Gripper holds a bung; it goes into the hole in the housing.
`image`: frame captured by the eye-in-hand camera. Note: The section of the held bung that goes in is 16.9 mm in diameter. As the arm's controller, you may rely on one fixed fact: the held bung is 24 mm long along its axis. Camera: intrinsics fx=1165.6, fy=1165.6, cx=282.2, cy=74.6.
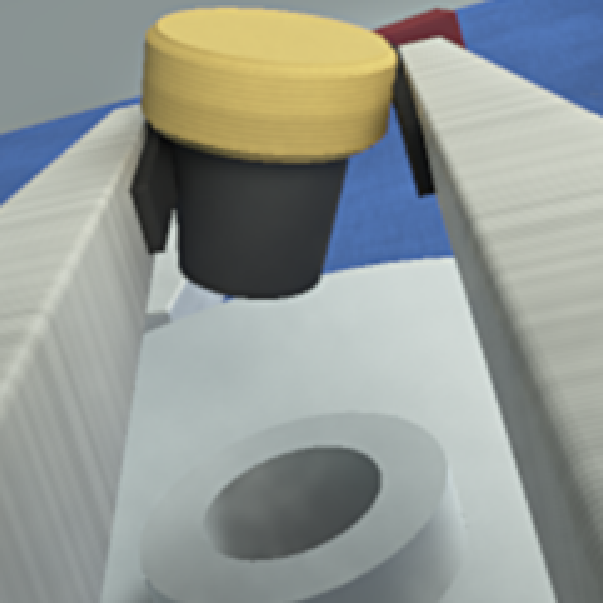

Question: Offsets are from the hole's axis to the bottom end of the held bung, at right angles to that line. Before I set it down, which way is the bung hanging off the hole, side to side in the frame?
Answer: Right
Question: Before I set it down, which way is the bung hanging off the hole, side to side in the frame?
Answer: Right
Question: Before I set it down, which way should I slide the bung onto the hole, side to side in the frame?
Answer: Left
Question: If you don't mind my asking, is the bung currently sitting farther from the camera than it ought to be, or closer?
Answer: farther
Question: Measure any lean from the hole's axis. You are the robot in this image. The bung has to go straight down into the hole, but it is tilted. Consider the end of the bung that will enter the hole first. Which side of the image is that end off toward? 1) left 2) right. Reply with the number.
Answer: 1
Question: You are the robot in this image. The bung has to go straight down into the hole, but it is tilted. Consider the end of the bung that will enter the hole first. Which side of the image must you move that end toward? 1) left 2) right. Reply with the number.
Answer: 2
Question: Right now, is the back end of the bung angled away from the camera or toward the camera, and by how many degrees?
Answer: Toward the camera, 6 degrees
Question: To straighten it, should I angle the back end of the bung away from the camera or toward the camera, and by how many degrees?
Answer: Away from the camera, 6 degrees
